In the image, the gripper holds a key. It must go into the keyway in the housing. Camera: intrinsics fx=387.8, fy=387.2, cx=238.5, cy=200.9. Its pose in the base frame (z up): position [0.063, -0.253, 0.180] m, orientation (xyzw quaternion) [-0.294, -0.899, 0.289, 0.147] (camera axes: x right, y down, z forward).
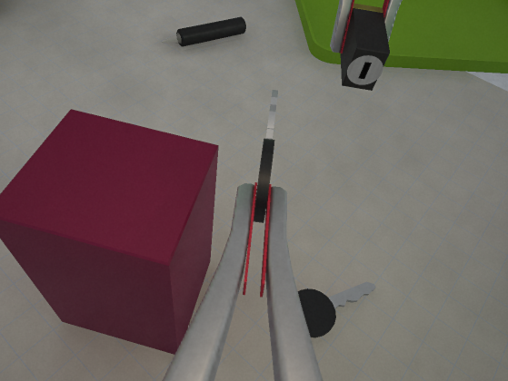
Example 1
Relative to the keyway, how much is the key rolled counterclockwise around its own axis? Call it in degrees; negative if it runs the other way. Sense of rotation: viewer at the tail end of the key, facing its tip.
4

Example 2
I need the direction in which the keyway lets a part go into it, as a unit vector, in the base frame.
[-0.71, -0.71, 0.05]

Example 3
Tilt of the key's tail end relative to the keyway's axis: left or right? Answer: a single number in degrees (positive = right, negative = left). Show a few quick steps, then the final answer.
Tip at (274, 92)
30 mm back along its center line: (266, 159)
If it were straight, that would be at (267, 158)
The difference has a component of 1.3 px left
At about 3.4 px/mm, that's 1.3 / 3.4 = 0.4 mm
Its tail end leans asin(0.4 / 30) = 1° that way, so its tip points right
So: -1

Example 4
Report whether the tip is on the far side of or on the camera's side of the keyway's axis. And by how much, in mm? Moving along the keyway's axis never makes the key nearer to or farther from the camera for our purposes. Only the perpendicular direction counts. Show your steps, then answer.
Tip at (274, 92), keyway at (364, 70)
Gap along the axis ≈ 23.4 mm
Pushed straight in, it lands at (279, 51)
Its miss has a component of 25.3 px towards the camera
Scale that way ≈ 2.33 px/mm
Offset = 25.3 / 2.33 = 10.9 mm
So: 10.9 mm to the camera's side

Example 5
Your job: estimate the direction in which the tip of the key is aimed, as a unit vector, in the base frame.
[-0.71, -0.70, 0.06]

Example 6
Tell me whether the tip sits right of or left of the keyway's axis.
left

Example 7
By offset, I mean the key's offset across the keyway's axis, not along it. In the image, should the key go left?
No

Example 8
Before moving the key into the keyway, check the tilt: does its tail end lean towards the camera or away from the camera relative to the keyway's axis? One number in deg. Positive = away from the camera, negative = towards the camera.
0
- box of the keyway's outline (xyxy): [358, 61, 371, 79]
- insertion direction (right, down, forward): [0.12, -0.81, 0.57]
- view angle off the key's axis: 39°
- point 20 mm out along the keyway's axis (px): (368, 106)
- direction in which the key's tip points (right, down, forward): [0.14, -0.81, 0.57]
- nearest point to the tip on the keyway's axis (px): (369, 112)
